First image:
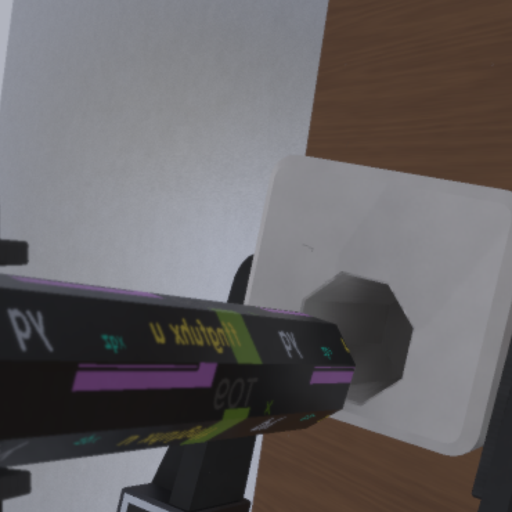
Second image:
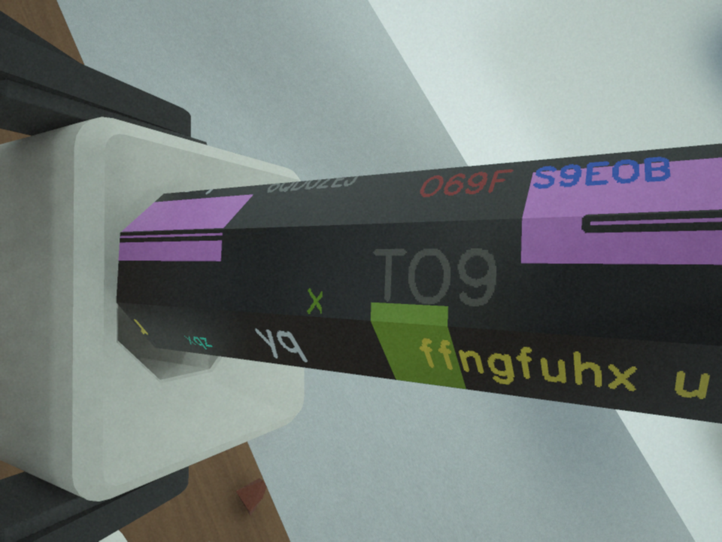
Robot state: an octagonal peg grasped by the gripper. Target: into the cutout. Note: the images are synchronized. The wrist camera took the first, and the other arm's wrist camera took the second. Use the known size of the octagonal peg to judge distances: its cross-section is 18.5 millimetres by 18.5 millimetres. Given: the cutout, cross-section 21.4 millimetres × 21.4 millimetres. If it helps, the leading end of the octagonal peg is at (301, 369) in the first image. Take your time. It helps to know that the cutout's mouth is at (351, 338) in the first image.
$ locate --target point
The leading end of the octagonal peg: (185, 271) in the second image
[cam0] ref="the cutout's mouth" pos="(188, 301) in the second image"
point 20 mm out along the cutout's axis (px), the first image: (297, 340)
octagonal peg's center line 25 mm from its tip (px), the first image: (224, 369)
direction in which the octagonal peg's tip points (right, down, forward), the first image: [0.46, 0.05, 0.88]
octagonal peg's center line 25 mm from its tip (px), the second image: (357, 275)
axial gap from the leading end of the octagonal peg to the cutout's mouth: 7.3 mm
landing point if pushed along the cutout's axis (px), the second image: (148, 271)
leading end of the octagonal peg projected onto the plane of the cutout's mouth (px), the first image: (321, 367)
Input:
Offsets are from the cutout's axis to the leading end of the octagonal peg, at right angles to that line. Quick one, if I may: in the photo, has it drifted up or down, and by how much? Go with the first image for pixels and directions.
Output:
Down, 4.9 mm
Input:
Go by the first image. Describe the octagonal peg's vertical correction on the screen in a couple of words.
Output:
Move it up
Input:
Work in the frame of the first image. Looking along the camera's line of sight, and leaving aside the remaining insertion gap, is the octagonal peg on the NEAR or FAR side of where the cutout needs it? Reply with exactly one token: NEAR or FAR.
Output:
FAR
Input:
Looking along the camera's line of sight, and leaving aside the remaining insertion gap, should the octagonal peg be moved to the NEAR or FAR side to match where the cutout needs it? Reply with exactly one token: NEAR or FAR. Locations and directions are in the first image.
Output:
NEAR
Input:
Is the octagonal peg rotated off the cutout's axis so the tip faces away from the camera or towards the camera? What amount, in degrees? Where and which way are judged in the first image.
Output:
1° away
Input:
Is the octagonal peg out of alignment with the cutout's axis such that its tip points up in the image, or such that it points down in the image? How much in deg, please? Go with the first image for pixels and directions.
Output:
3° down
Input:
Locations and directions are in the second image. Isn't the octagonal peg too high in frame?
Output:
Yes
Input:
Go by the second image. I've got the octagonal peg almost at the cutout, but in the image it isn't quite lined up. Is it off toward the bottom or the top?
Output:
top
